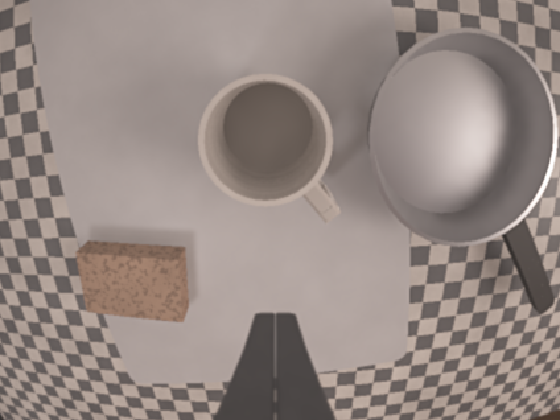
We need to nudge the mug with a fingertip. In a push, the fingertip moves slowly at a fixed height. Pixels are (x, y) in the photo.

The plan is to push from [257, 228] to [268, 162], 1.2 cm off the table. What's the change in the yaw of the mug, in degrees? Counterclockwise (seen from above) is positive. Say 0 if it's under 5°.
0
